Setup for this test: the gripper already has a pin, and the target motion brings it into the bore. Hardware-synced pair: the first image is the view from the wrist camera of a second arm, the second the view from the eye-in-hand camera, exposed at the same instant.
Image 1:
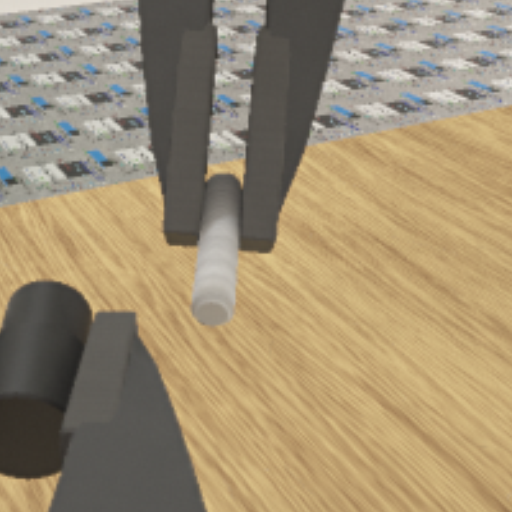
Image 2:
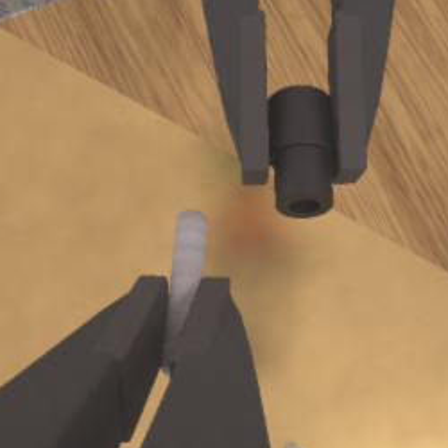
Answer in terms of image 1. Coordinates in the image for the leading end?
(212, 314)
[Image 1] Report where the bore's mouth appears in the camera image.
(49, 313)
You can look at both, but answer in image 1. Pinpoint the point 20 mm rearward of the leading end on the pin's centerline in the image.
(218, 250)
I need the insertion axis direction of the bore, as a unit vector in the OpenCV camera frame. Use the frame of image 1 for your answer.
[0.00, 0.57, -0.82]
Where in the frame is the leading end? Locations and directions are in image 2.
(192, 214)
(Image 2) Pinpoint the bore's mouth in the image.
(304, 206)
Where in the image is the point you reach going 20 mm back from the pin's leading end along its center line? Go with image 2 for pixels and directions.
(186, 283)
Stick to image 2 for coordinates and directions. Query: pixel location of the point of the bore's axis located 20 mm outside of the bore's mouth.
(308, 276)
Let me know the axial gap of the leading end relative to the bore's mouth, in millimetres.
1.3
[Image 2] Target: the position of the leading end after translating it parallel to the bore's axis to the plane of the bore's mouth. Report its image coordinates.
(192, 210)
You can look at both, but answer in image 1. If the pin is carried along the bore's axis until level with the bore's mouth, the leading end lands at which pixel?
(212, 318)
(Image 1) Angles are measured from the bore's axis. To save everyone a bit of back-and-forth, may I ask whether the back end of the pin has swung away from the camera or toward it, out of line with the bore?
Toward
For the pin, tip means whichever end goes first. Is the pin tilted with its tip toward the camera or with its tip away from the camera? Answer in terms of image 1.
It's tilted 4° with its tip away from the camera.
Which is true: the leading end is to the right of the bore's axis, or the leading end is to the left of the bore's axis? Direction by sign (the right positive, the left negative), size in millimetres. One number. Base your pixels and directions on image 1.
+29.9
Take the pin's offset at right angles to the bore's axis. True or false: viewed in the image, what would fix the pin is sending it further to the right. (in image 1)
False
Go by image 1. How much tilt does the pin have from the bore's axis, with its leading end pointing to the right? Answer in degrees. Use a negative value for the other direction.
-3
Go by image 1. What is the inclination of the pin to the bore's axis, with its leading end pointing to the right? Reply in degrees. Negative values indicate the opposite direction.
-3
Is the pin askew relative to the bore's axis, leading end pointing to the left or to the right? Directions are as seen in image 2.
Right
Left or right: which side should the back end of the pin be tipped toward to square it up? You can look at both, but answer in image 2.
Right
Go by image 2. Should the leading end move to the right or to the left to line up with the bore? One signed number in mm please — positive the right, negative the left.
+30.0
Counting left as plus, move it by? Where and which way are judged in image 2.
-30.0 mm
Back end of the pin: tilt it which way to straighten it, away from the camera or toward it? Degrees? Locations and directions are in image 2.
Away from the camera, 4°
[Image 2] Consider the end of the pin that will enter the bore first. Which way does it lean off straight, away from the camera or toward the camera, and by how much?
Away from the camera, 4°
